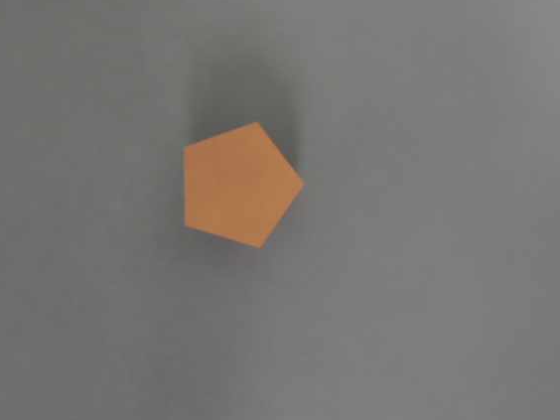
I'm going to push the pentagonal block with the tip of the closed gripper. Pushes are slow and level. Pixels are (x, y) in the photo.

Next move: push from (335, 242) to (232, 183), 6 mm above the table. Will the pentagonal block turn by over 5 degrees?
No
